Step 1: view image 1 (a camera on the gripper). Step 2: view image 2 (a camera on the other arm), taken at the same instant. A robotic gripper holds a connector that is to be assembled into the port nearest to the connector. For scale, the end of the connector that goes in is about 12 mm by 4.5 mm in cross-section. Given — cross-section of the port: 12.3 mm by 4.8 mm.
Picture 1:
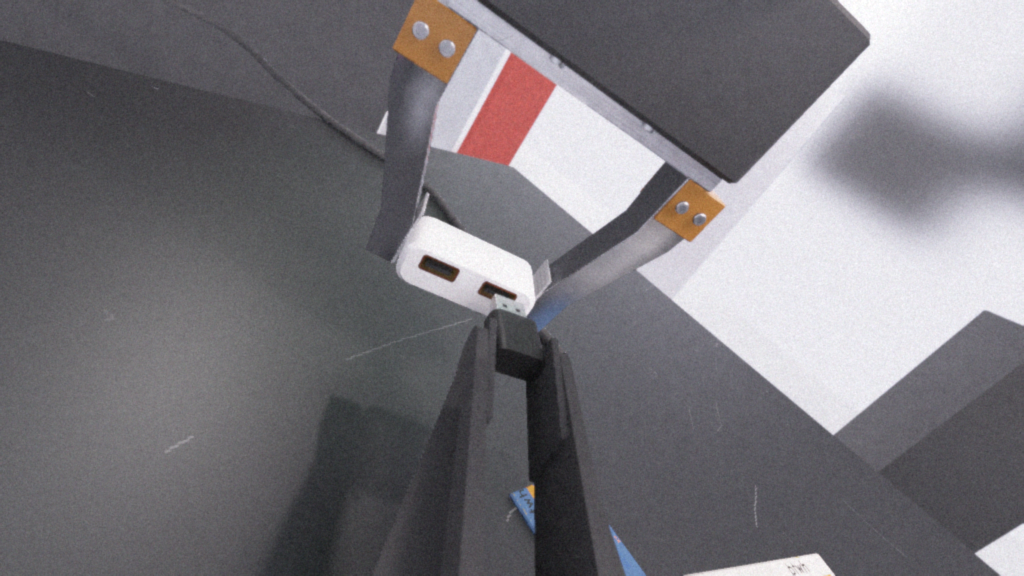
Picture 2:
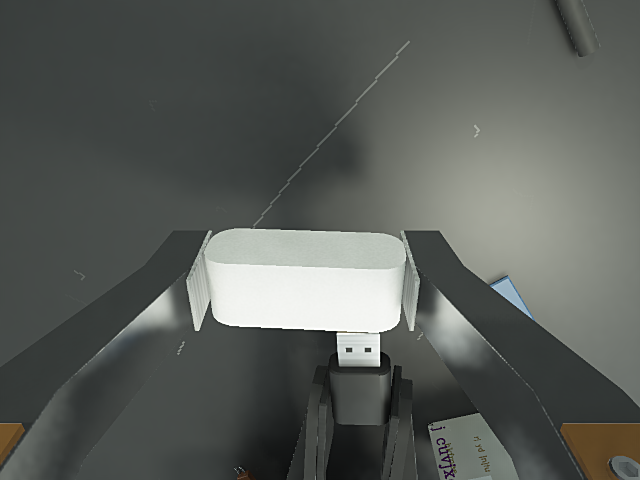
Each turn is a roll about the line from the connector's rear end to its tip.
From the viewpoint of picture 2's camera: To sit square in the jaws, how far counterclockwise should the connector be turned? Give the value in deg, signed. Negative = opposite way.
-6

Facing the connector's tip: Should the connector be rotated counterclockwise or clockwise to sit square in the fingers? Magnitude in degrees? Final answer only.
Clockwise, 6°

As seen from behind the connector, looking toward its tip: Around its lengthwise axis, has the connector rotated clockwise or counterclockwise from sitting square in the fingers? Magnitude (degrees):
Clockwise, 6°
